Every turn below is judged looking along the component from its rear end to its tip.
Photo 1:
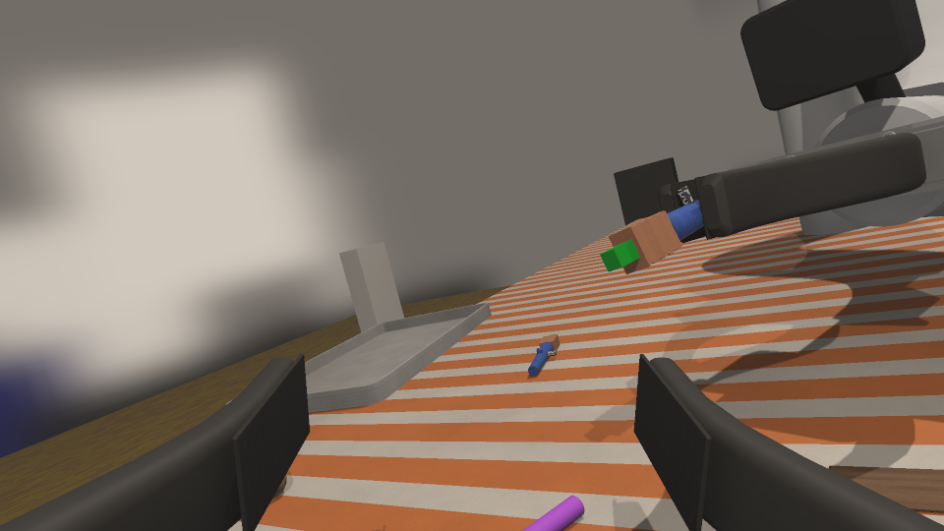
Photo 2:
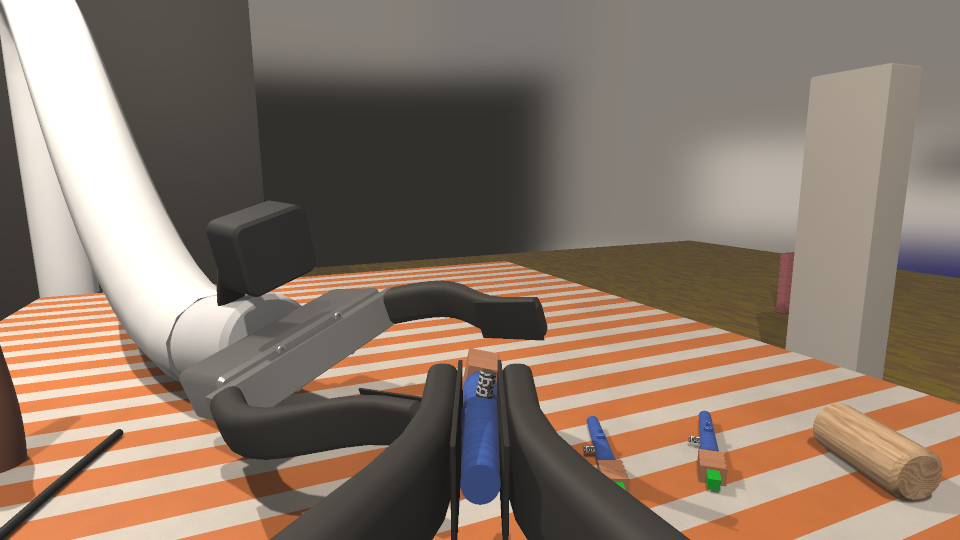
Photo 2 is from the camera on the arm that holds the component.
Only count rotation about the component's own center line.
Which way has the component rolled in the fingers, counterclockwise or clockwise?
Clockwise
